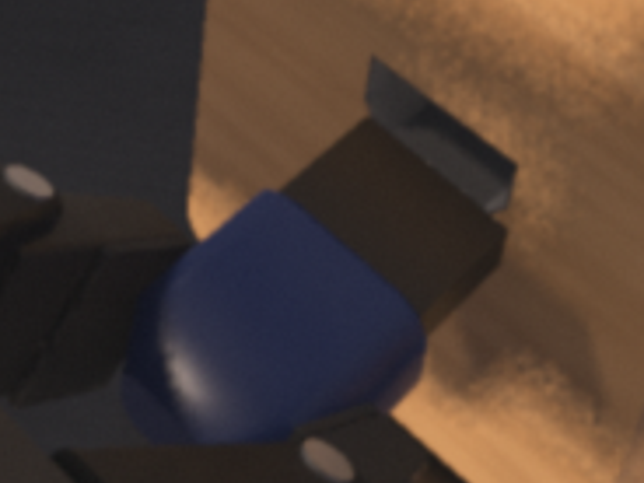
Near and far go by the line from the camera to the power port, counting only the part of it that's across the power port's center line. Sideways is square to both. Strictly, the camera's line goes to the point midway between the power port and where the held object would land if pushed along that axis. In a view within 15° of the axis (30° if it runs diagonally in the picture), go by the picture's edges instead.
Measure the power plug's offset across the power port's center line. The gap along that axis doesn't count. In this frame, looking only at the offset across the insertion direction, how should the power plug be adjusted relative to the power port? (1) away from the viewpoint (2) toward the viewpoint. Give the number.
1

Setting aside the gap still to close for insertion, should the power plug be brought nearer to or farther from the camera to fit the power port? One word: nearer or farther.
farther

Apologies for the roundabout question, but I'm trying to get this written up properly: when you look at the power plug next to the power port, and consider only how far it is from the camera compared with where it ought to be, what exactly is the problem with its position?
It's too close to the camera

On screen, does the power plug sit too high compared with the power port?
No

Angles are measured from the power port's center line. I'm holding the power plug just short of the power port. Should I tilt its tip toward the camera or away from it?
Away from the camera.
